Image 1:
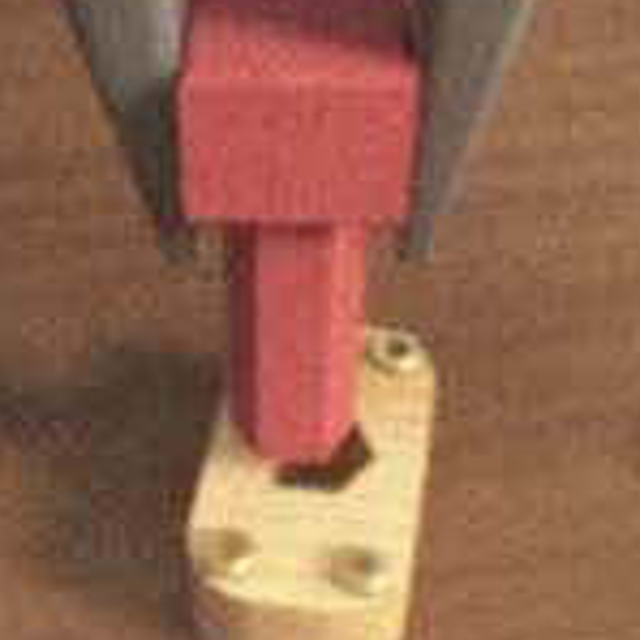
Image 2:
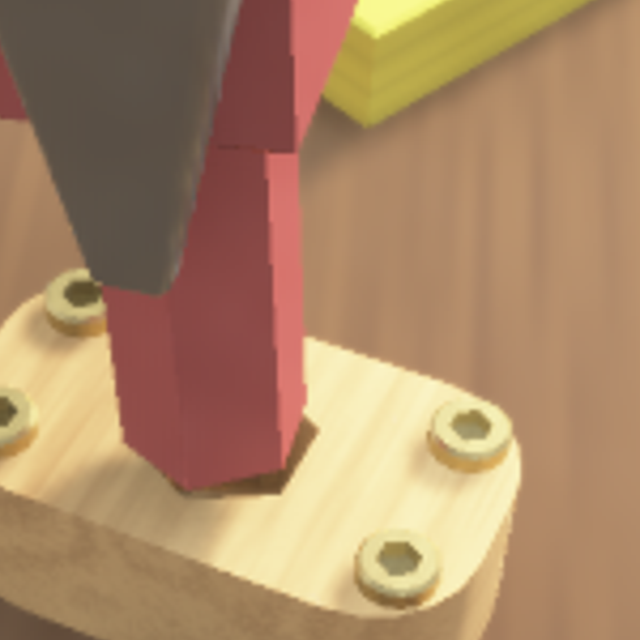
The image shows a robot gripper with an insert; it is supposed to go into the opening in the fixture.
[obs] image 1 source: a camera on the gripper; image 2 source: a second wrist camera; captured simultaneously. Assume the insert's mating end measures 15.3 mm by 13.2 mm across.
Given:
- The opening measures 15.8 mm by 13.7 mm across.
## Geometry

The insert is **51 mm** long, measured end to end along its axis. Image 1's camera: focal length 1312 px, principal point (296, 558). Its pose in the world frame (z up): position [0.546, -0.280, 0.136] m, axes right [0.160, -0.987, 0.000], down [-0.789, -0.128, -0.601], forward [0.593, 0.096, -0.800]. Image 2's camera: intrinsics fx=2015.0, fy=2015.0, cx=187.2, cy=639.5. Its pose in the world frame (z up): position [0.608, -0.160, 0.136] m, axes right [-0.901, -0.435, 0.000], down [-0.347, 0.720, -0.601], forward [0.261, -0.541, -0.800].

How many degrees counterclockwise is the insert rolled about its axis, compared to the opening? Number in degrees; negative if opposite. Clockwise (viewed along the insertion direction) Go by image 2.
9
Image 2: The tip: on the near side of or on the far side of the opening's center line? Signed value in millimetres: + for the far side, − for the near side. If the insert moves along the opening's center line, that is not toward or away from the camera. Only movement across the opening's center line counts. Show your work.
Image 2: tip at (215, 422), opening at (226, 435)
Image 1: tip at (290, 423), opening at (316, 450)
Let g be the gap along the axis, d the offset away from image 2's camera, and s the offset to the right in image 2
s ≈ -0.9 mm
In image 2 it looks 1.0 mm out along the axis: 0.68 g + 0.73 d = 1.0
In image 1 it looks -3.1 mm across the axis (right is positive): 0.96 d + 0.28 s = -3.1
Solving: g = 4.7 mm, d = -3.0 mm
So: -3.0
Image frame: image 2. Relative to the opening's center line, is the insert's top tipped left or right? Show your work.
Tip at (215, 422)
20 mm back along its center line: (198, 227)
If it were straight, that would be at (218, 233)
The difference has a component of 19.9 px left
At about 13.75 px/mm, that's 19.9 / 13.75 = 1.4 mm
Its top leans asin(1.4 / 20) = 4° that way, so its tip points right
So: Left
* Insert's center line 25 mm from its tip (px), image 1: (293, 254)
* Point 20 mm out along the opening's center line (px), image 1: (318, 333)
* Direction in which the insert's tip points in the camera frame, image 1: [-0.02, 0.66, 0.75]
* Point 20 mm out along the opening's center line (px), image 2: (230, 254)
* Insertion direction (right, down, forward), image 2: [0.00, 0.60, 0.80]
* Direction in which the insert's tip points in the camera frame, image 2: [0.07, 0.63, 0.77]
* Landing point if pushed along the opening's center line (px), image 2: (214, 462)
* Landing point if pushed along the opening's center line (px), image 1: (291, 449)
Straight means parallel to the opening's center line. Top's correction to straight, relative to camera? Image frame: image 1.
5° toward the camera.
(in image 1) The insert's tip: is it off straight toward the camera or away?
Toward, by 5°.
